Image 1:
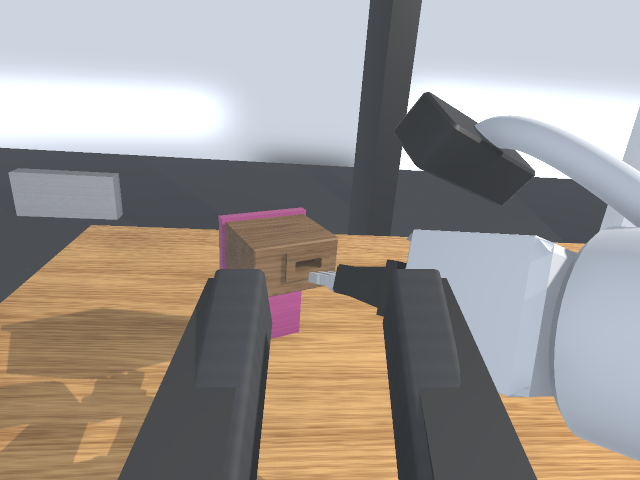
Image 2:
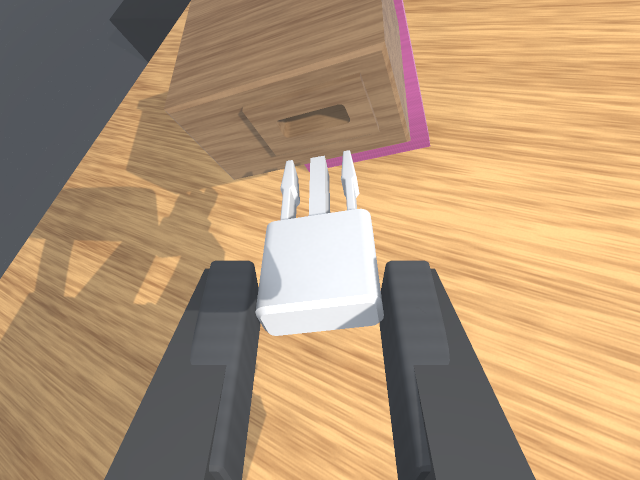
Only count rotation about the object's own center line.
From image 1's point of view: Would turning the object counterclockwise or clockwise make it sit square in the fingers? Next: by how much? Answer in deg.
Clockwise, 11°
